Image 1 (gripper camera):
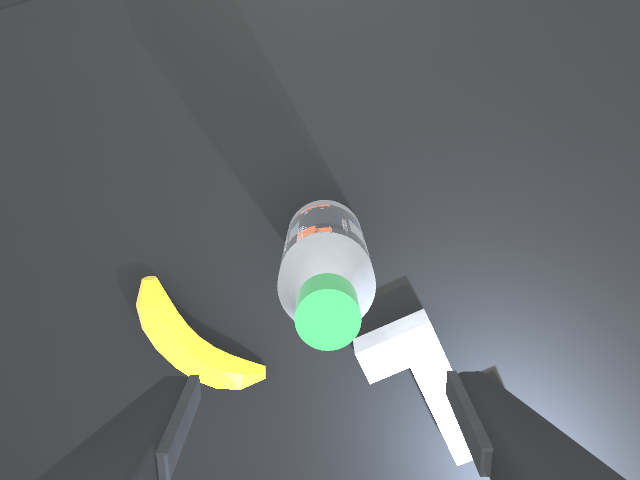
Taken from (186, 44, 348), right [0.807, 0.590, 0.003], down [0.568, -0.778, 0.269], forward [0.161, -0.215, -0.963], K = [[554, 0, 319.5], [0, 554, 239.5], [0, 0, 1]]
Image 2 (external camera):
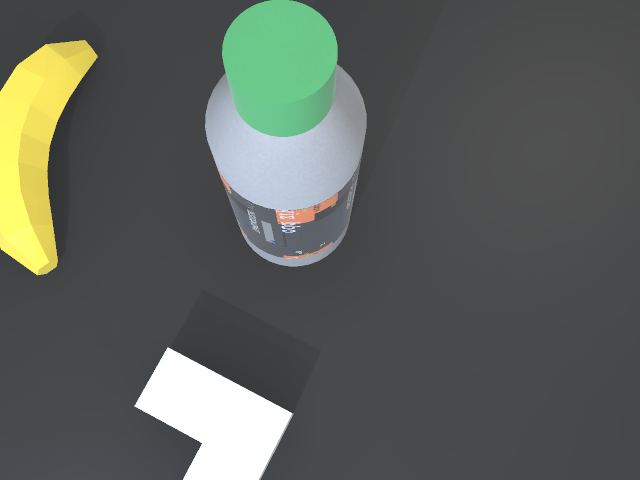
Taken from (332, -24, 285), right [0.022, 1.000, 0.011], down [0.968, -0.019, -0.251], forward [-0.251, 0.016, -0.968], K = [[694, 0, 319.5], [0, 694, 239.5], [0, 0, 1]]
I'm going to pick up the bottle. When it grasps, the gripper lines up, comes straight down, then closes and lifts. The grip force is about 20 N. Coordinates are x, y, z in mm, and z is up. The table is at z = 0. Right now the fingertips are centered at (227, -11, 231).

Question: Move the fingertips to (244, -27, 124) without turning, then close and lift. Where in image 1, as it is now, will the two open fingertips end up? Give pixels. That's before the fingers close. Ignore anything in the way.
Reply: (262, 305) and (396, 302)

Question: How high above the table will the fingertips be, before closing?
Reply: 124 mm

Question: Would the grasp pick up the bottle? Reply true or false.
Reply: true

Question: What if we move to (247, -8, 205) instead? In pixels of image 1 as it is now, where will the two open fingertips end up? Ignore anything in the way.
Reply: (281, 367) and (484, 364)

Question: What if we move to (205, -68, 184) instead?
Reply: (79, 402) and (252, 399)

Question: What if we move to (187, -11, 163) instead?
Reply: (141, 220) and (310, 217)

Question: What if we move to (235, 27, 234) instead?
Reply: (322, 287) and (587, 283)

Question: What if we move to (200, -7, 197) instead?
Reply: (150, 265) and (352, 261)

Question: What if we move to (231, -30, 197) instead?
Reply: (198, 379) and (388, 376)

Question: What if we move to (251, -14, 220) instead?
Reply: (278, 421) and (498, 418)
